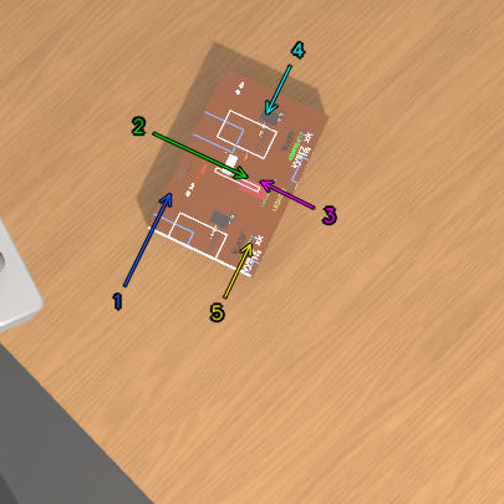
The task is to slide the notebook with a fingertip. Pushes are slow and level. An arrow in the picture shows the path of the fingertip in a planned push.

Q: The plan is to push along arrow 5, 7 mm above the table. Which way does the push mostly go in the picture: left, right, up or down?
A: up

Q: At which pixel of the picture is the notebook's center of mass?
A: (239, 172)

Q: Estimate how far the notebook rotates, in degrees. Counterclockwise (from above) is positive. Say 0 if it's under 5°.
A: 8
